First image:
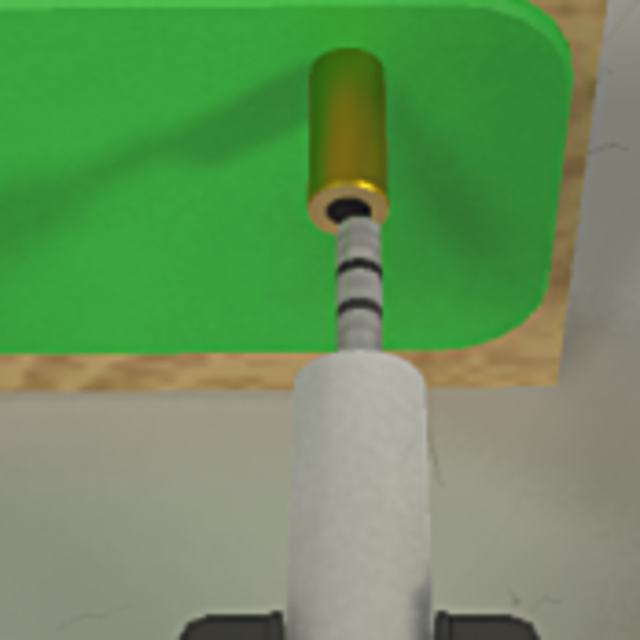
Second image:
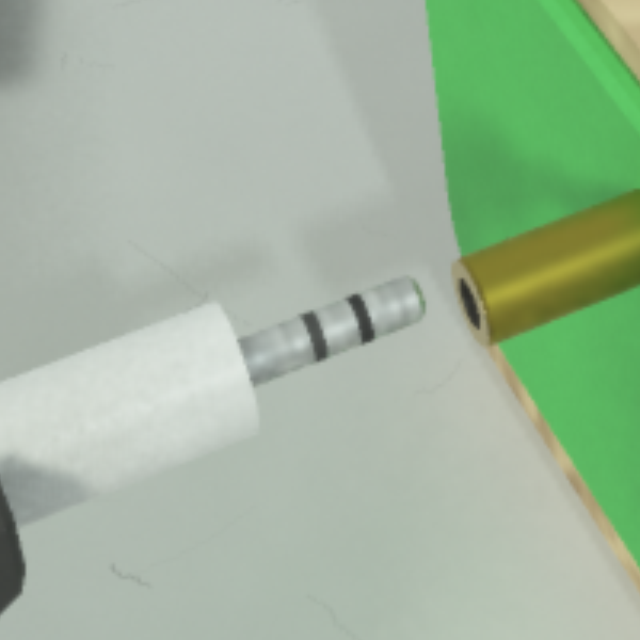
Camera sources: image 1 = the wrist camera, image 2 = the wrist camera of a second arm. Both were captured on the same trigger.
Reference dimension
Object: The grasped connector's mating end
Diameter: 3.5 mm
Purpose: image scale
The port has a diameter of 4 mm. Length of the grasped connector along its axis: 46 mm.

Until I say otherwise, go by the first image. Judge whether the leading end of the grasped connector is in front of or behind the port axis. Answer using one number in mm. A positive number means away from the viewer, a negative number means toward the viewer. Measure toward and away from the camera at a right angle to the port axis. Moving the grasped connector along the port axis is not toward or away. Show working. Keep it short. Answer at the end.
The first image: tip at (359, 225), port at (348, 210)
The second image: tip at (419, 295), port at (470, 303)
Let g be the gap along the axis, d the offset away from the first image's camera, and s the offset to the right in the first image
s ≈ 0.9 mm
In the first image it looks 1.2 mm out along the axis: 0.8 g + 0.6 d = 1.2
In the second image it looks -1.9 mm across the axis (down is positive): 0.7 d + 0.71 s = -1.9
Solving: g = 4.2 mm, d = -3.6 mm
So: -3.6
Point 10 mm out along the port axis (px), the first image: (349, 317)
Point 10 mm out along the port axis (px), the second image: (343, 354)
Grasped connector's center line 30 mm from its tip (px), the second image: (13, 453)
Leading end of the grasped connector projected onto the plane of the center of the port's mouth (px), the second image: (470, 275)
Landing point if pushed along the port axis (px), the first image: (358, 184)
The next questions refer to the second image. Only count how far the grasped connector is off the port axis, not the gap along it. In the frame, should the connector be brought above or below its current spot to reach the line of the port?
Below
